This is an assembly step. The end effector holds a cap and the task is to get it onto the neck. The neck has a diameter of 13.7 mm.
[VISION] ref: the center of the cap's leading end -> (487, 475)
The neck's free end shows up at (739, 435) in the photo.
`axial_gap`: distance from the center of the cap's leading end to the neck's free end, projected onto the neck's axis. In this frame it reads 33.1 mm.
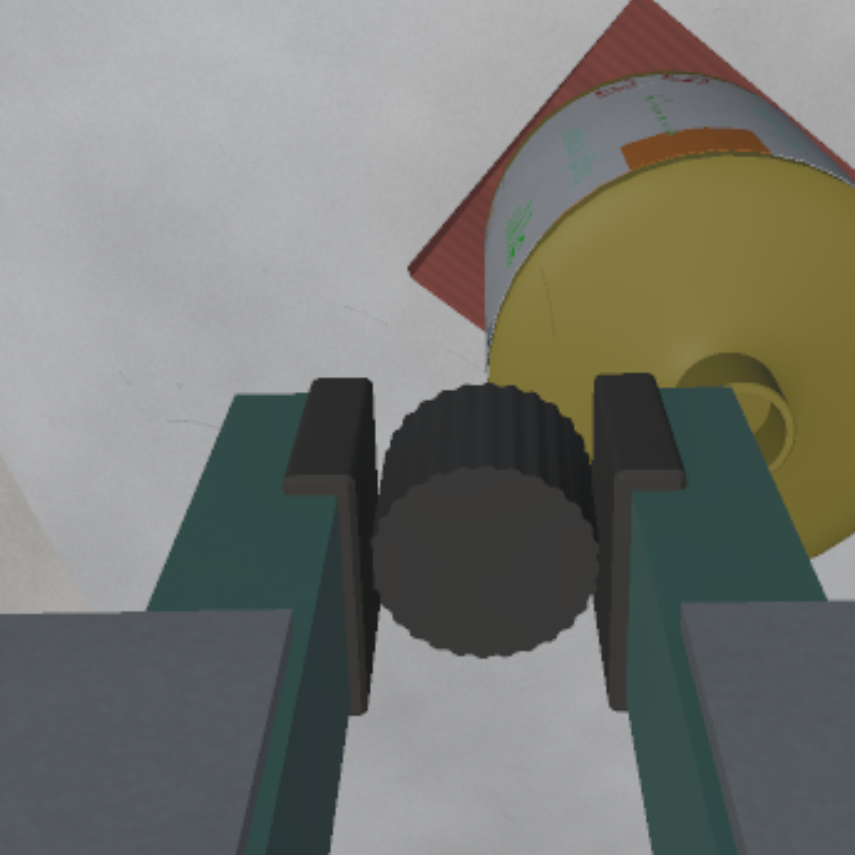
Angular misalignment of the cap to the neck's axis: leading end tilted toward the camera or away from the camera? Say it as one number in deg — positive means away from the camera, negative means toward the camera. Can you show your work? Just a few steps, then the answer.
Leading end at (487, 475)
10 mm back along its center line: (485, 532)
If it were straight, that would be at (488, 524)
The difference has a component of 7.5 px away from the camera
At about 9.99 px/mm, that's 7.5 / 9.99 = 0.8 mm
Its rear end leans asin(0.8 / 10) = 5° that way, so its leading end points toward the camera
=> -5
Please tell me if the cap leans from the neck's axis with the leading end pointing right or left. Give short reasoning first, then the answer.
Leading end at (487, 475)
10 mm back along its center line: (485, 532)
If it were straight, that would be at (488, 524)
The difference has a component of 4.6 px left
At about 11.13 px/mm, that's 4.6 / 11.13 = 0.4 mm
Its rear end leans asin(0.4 / 10) = 2° that way, so its leading end points right
=> right
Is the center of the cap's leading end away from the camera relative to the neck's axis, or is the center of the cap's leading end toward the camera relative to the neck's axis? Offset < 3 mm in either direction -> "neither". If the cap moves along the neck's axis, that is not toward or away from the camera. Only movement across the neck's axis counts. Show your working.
Leading end at (487, 475), neck at (739, 435)
Gap along the axis ≈ 33.1 mm
Pushed straight on, it lands at (484, 352)
Its miss has a component of 140.5 px toward the camera
Scale that way ≈ 7.7 px/mm
Offset = 140.5 / 7.7 = 18.2 mm
=> toward
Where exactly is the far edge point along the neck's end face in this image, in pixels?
(750, 484)
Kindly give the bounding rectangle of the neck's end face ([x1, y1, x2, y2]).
[683, 383, 796, 486]
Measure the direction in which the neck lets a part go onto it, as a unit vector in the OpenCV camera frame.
[-0.01, -0.39, 0.92]
